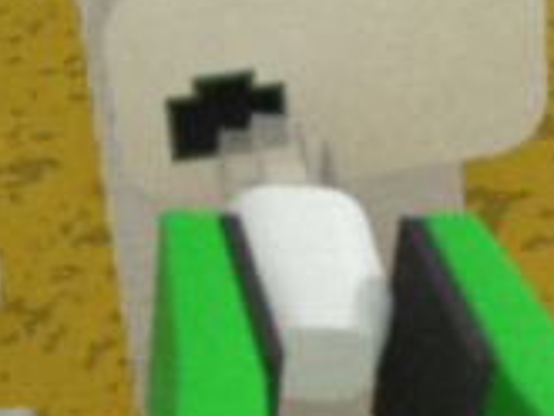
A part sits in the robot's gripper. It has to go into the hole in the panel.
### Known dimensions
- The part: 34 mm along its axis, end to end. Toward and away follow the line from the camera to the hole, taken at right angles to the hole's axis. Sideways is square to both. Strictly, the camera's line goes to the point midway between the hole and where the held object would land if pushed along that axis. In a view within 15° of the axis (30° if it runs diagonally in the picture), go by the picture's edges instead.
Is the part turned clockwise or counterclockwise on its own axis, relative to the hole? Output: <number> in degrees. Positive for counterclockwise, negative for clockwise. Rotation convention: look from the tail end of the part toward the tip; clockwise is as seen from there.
-10
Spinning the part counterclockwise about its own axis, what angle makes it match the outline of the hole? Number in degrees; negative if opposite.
10
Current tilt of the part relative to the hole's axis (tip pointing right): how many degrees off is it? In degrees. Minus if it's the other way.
4
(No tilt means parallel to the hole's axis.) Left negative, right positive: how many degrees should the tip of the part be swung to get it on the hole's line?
-4°
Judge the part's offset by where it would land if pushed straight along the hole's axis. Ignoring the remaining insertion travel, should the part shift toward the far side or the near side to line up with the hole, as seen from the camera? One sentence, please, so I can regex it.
It should shift toward the near side.
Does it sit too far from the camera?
Yes.
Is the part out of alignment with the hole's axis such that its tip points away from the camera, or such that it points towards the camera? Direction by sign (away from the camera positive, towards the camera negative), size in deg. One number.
-1
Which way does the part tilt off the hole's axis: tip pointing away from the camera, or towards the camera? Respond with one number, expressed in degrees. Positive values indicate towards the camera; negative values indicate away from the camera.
1
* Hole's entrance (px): (227, 122)
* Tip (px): (269, 154)
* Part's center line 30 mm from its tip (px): (313, 336)
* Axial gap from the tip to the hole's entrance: 3.3 mm
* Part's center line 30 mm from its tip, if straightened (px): (334, 325)
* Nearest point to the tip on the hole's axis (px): (233, 137)
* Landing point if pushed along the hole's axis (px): (263, 139)
